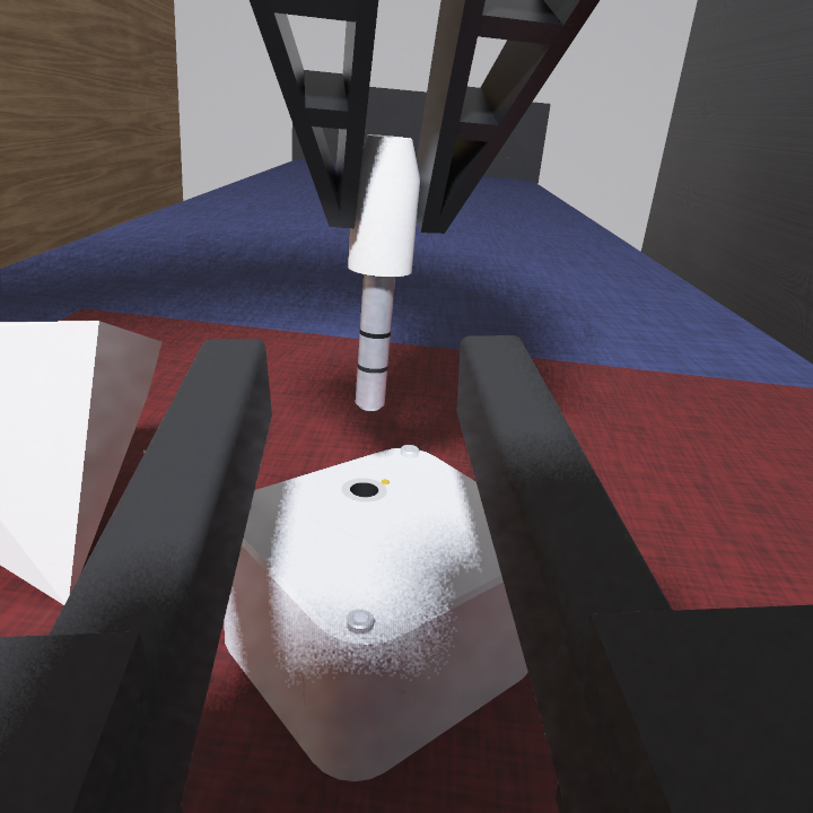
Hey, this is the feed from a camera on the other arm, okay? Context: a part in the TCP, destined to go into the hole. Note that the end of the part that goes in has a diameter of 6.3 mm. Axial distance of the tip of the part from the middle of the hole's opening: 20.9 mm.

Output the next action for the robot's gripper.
It's lined up and straight, so push it straight in.
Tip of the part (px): (369, 406)
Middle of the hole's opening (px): (364, 489)
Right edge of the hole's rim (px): (378, 490)
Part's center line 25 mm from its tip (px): (378, 293)
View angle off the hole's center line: 59.0 deg
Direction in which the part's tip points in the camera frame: [-0.09, 0.91, 0.40]
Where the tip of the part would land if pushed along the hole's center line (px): (363, 489)
